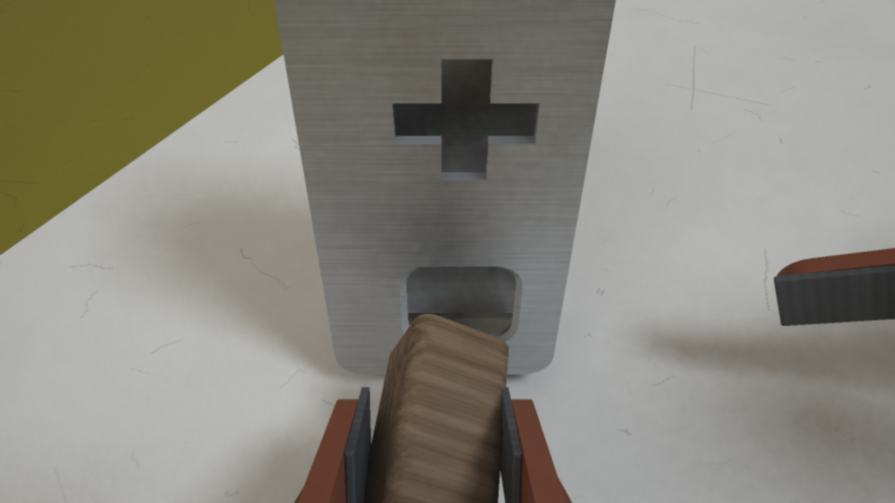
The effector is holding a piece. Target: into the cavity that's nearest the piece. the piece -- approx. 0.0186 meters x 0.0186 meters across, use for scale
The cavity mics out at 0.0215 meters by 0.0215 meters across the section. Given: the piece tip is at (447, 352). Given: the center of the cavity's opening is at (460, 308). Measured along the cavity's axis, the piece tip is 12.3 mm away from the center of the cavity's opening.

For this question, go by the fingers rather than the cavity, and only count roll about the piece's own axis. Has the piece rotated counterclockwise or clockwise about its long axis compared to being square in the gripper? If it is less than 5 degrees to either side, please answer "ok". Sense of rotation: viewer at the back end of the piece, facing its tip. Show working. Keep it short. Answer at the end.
Across its tip, its midline runs from (402, 335) to (492, 368)
Square in the fingers, that would run from (398, 347) to (497, 357)
So it's rolled about 24° clockwise
So: Clockwise
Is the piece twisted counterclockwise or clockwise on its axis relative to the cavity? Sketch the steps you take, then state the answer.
Across its tip, its midline runs from (402, 335) to (492, 368)
Matched to the cavity, that would run from (398, 347) to (497, 357)
So it's rolled about 24° clockwise
So: Clockwise
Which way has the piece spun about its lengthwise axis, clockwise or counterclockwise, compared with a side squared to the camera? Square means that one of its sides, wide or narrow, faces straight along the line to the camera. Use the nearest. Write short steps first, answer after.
Across its tip, its midline runs from (402, 335) to (492, 368)
Square to the camera, that would run from (398, 345) to (497, 359)
So it's rolled about 19° clockwise
So: Clockwise
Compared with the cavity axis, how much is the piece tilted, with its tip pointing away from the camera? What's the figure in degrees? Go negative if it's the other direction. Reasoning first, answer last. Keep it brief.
If it were straight, the piece would be seen about 52° from end-on
It's seen about 54° from end-on
Its back end leans 54 - 52 = 2° away from the camera, so its tip points toward the camera
So: -2
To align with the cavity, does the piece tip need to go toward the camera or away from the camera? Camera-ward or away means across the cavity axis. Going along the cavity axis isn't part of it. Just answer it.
Away
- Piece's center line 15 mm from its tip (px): (438, 422)
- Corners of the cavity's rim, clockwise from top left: (405, 270), (518, 270), (510, 341), (408, 341)
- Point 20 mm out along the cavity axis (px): (462, 391)
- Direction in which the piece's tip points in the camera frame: [0.12, -0.72, 0.68]
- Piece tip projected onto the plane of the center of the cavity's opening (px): (447, 303)
